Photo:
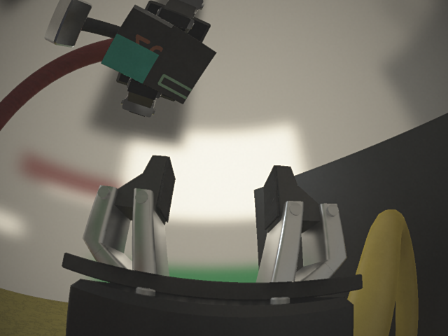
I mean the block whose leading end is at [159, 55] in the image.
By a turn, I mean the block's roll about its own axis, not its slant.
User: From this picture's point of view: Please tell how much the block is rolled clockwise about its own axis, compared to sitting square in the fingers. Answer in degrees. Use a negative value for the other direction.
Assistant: 9
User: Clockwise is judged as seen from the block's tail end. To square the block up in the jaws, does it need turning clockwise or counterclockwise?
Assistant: clockwise
